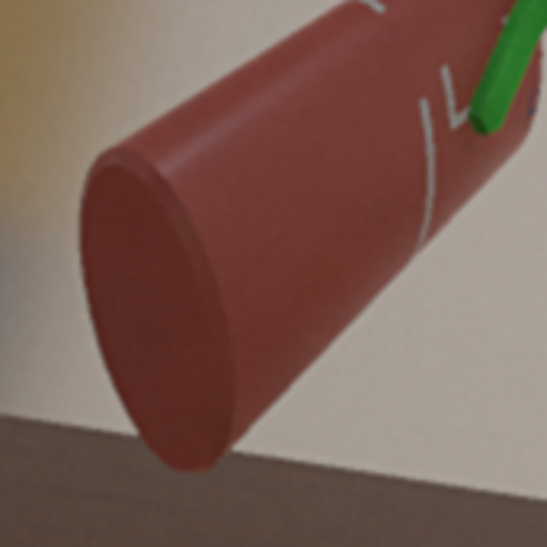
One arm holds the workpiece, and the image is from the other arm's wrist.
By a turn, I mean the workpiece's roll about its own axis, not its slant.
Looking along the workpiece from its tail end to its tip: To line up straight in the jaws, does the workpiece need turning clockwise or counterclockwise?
Clockwise
